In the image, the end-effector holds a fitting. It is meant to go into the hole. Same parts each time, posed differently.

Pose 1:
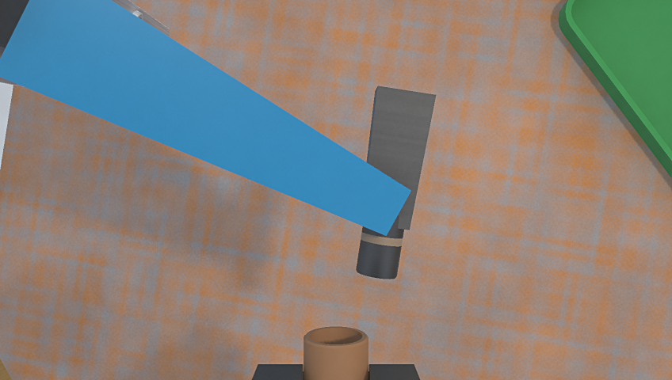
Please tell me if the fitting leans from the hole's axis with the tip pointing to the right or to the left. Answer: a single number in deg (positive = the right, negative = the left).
-9

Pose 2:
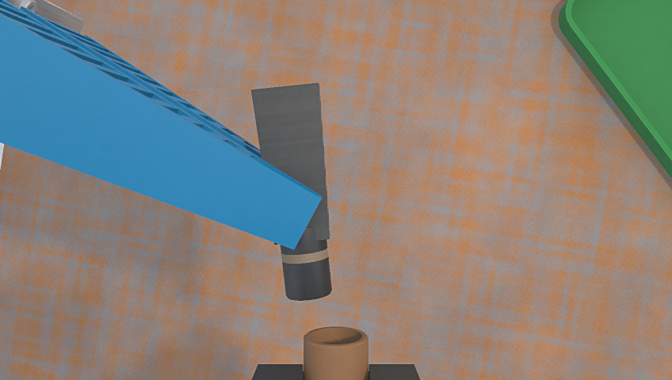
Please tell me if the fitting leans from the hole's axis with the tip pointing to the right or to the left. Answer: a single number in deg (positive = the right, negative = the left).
+6

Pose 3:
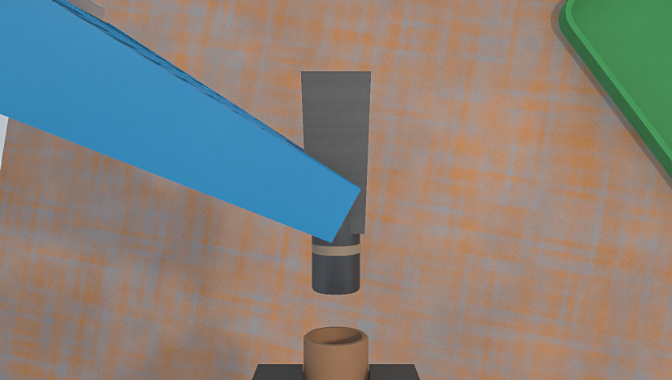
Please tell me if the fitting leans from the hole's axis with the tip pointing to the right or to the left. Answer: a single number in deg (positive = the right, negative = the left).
0

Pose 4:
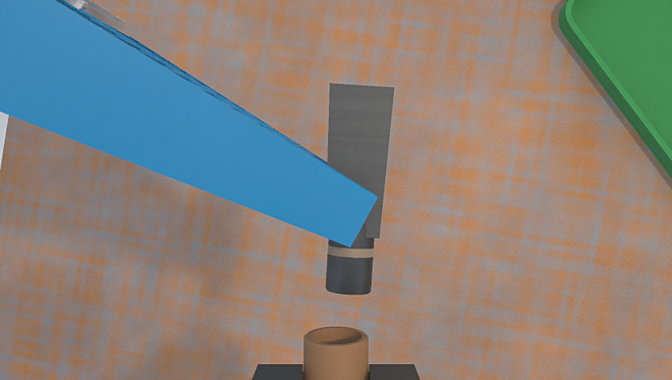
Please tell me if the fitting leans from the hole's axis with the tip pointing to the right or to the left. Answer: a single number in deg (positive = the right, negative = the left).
-4

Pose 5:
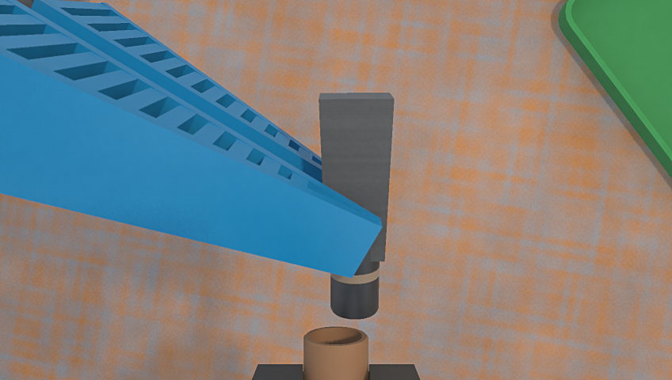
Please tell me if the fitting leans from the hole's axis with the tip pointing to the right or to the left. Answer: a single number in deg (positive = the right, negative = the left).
0

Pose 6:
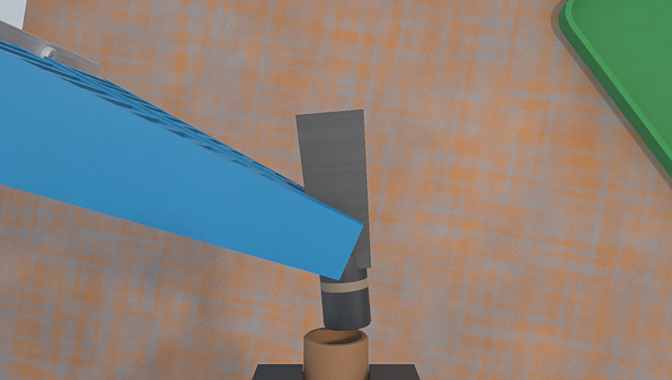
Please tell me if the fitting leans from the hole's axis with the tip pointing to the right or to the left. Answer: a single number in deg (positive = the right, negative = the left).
+5

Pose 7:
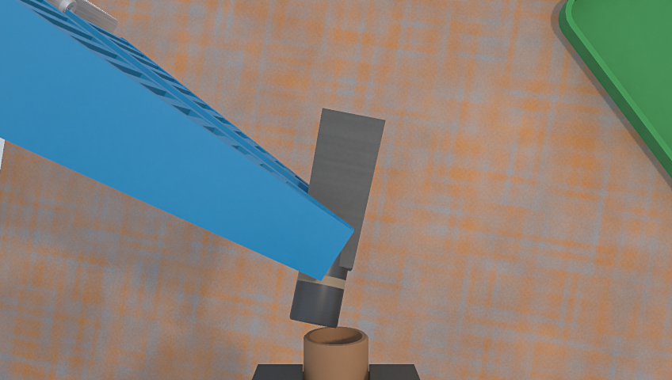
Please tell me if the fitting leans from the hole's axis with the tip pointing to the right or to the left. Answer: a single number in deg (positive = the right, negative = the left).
-11

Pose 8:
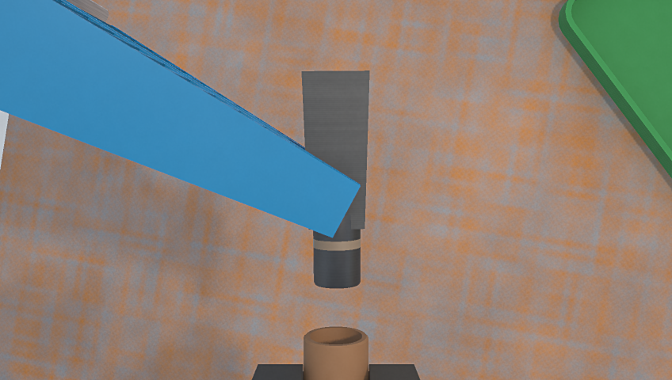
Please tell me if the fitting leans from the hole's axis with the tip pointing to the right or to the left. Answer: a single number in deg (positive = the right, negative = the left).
0
